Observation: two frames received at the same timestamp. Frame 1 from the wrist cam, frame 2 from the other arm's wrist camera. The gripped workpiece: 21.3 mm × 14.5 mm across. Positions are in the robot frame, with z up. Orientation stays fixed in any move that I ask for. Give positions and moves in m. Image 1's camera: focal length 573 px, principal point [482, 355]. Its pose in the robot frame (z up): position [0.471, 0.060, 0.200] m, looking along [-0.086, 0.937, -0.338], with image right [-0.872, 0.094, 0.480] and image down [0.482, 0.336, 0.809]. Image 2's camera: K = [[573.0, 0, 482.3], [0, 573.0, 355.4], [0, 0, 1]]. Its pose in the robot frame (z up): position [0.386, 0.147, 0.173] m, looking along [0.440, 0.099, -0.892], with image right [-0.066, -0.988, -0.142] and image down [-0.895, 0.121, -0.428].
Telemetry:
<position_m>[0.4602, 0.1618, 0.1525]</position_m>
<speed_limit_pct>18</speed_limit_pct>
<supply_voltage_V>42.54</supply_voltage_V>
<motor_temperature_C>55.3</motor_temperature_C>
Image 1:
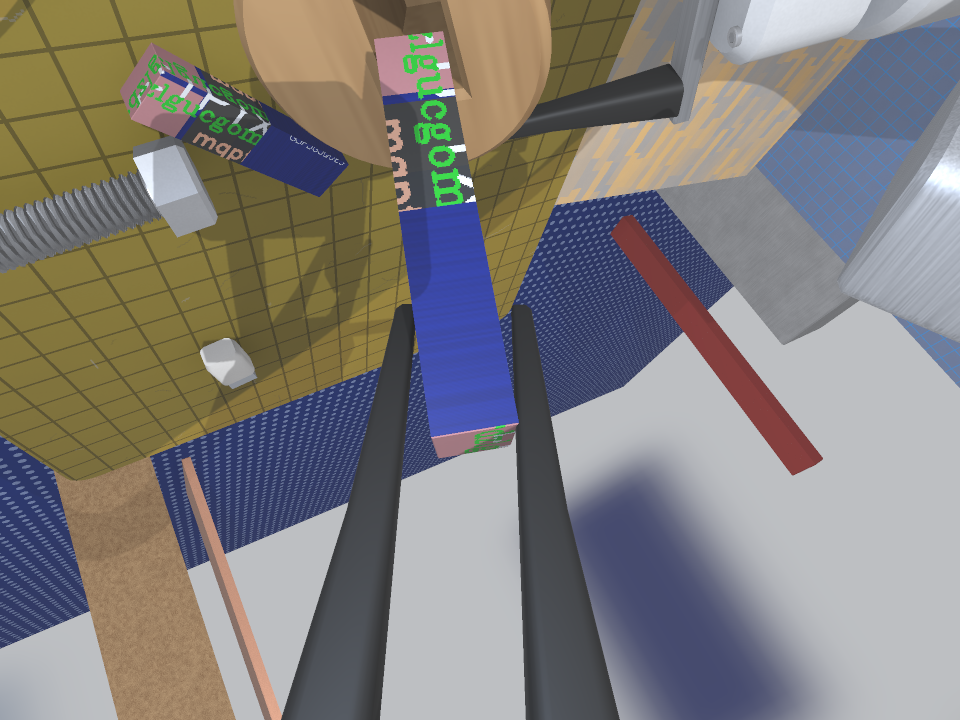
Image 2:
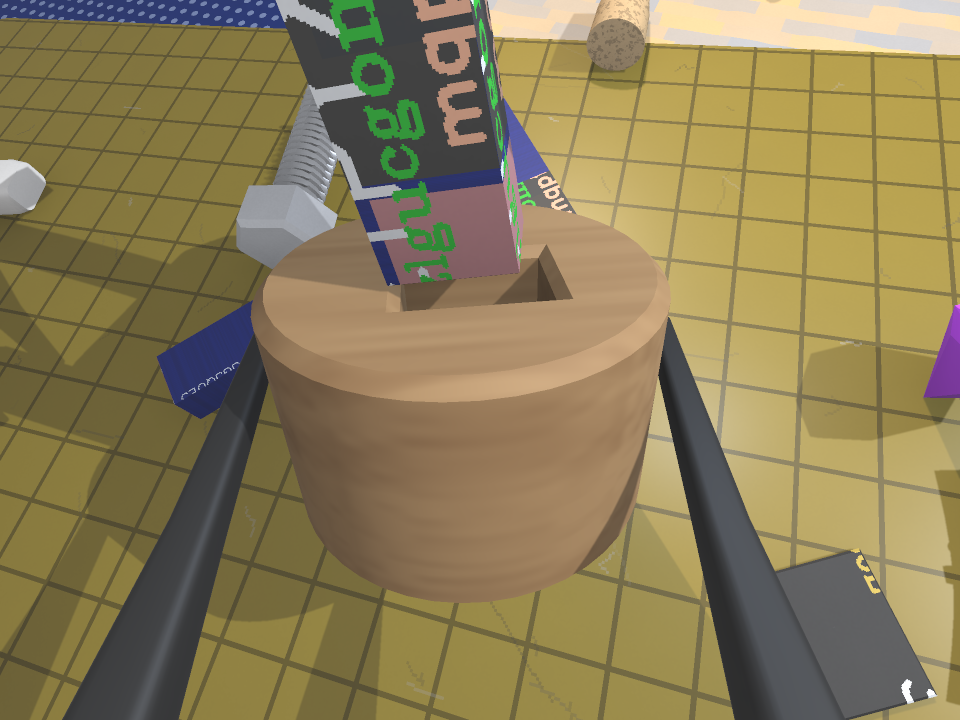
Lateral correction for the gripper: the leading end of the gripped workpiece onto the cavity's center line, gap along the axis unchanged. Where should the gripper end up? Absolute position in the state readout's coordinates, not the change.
[0.4604, 0.1593, 0.1520]
